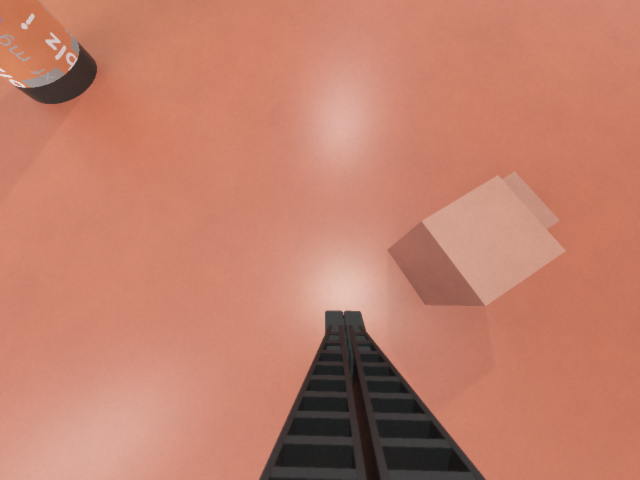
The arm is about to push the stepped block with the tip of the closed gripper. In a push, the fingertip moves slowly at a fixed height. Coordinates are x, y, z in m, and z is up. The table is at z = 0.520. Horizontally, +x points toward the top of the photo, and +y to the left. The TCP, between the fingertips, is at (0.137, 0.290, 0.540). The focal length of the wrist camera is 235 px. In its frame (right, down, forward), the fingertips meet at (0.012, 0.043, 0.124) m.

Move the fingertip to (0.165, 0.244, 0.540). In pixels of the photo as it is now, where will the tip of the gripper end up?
(425, 268)

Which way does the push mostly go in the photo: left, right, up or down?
right

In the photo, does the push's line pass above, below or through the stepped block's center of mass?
Through it

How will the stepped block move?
It slides along with almost no turn.
